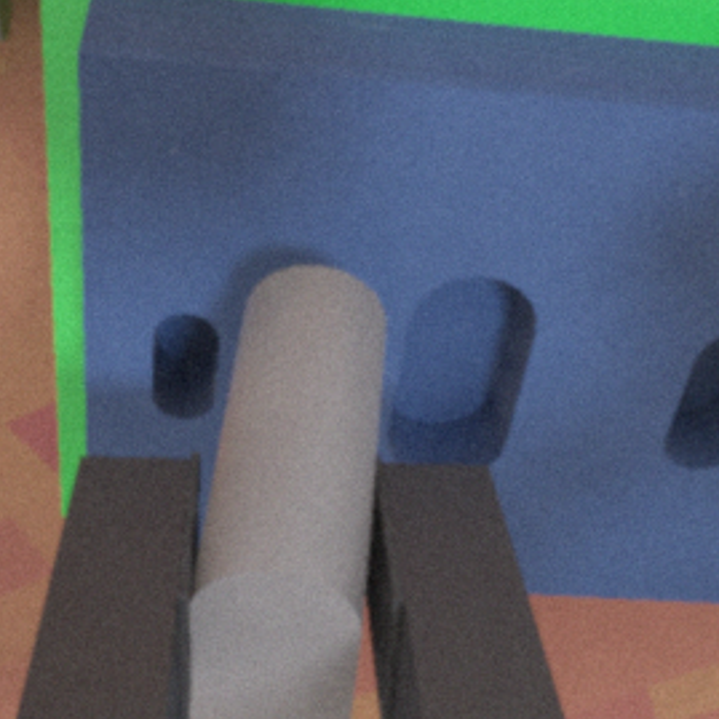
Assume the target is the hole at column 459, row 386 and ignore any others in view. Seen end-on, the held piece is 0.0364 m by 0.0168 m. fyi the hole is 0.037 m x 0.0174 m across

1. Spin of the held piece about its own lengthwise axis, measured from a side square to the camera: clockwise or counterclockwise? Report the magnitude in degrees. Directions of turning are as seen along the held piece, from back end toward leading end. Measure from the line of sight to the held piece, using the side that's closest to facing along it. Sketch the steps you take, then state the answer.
Across its leading end, its midline runs from (243, 375) to (379, 388)
Square to the camera, that would run from (243, 372) to (379, 391)
So it's rolled about 3° counterclockwise
So: Counterclockwise, 3 degrees
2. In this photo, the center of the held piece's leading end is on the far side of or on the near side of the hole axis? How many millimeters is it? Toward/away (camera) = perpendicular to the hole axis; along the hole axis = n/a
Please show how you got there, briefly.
Leading end at (311, 381), hole at (459, 386)
Gap along the axis ≈ 14.9 mm
Pushed straight in, it lands at (309, 308)
Its miss has a component of 92.3 px to the near side
Scale that way ≈ 5.82 px/mm
Offset = 92.3 / 5.82 = 15.9 mm
So: Near side, 15.9 mm
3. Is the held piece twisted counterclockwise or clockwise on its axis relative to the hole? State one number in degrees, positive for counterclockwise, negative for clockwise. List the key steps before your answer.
Across its leading end, its midline runs from (243, 375) to (379, 388)
Matched to the hole, that would run from (243, 372) to (379, 391)
So it's rolled about 3° counterclockwise
So: +3
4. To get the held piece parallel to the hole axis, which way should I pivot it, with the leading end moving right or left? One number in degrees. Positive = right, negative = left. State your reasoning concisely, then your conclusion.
Leading end at (311, 381)
30 mm back along its center line: (286, 573)
If it were straight, that would be at (317, 561)
The difference has a component of 33.1 px left
At about 9.3 px/mm, that's 33.1 / 9.3 = 3.6 mm
Its back end leans asin(3.6 / 30) = 7° that way, so its leading end points right
So: -7
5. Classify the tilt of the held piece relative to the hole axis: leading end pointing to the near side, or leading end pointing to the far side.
Near side
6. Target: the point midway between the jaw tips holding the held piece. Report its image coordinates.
(284, 516)
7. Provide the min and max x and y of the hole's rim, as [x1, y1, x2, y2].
[387, 277, 535, 481]
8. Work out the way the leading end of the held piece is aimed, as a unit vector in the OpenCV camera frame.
[0.07, -0.74, 0.67]
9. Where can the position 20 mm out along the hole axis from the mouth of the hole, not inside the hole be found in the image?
(474, 486)
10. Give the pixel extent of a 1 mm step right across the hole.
7.2
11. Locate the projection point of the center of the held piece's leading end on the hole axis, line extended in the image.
(470, 460)
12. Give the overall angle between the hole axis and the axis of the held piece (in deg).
8 degrees
